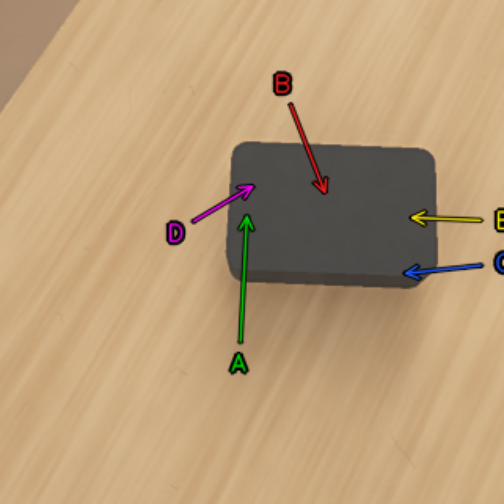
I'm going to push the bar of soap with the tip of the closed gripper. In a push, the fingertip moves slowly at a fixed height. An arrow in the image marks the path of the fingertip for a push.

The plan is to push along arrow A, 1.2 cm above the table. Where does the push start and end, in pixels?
From (240, 342) to (246, 216)

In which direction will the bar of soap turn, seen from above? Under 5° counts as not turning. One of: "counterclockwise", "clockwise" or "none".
clockwise
